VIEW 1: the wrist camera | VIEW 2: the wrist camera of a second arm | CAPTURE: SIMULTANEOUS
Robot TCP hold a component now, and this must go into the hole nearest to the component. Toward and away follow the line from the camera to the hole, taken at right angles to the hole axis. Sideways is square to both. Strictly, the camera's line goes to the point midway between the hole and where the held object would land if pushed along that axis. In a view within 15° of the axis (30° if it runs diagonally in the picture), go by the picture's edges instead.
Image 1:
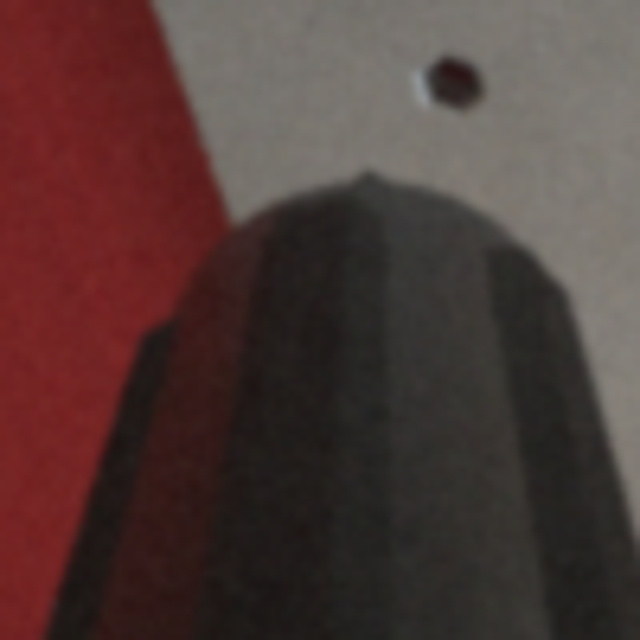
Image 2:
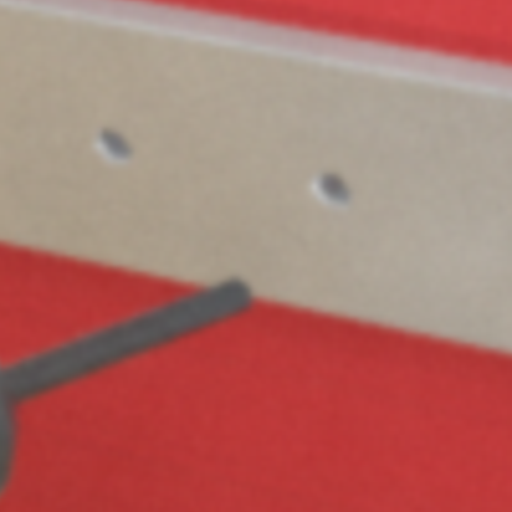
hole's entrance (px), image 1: [450, 85]
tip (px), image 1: [369, 199]
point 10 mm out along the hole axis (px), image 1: [420, 161]
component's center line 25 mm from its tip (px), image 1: [368, 317]
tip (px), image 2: [242, 294]
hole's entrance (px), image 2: [331, 190]
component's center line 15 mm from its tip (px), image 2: [122, 341]
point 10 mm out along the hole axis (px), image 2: [279, 248]
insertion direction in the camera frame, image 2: [0.39, -0.61, 0.68]
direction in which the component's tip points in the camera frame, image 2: [0.61, -0.32, 0.73]
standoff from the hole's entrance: 16 mm
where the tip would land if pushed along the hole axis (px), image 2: [326, 201]
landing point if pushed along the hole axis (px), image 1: [422, 75]

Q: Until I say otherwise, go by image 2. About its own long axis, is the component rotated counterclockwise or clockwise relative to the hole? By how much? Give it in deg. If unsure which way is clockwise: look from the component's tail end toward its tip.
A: Hard to tell from this view: somewhere between 24° clockwise and 6° counterclockwise. I'd look again from closer, or from another side.

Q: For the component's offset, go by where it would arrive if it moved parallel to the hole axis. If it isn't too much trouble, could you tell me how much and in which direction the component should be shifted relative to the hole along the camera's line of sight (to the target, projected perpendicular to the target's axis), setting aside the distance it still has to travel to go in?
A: 2 mm toward the camera

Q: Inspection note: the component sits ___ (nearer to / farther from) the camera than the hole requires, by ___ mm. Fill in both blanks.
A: Farther from, 2 mm

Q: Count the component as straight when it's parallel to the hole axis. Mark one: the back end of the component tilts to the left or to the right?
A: left
